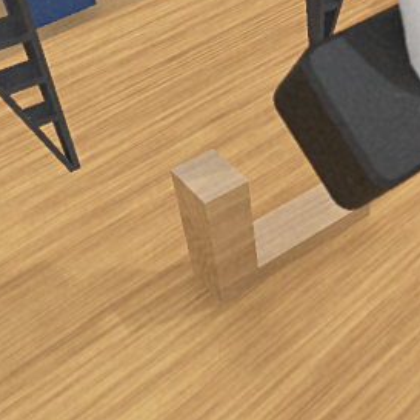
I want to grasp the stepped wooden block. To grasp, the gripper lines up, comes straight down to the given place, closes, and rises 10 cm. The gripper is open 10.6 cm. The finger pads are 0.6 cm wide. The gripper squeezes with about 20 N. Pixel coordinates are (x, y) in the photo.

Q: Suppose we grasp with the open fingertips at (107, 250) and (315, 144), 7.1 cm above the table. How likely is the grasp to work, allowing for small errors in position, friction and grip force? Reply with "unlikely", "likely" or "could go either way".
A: could go either way
